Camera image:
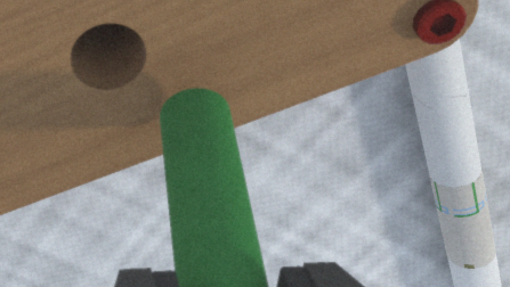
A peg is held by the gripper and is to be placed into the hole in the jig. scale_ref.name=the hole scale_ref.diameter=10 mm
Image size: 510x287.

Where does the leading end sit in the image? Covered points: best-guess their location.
(194, 113)
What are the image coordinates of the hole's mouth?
(108, 57)
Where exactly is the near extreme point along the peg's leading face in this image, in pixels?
(187, 89)
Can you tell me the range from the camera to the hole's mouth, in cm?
10.1 cm
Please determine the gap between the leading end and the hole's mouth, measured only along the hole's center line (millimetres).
3.8 mm
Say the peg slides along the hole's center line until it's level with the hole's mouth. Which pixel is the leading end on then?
(188, 98)
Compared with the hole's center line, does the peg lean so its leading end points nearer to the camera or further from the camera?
nearer
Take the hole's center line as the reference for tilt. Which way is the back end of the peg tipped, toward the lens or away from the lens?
Away from the lens
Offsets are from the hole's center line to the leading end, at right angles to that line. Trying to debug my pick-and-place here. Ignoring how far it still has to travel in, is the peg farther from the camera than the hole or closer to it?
Farther
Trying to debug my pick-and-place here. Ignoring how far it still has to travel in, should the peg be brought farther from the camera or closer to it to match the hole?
Closer
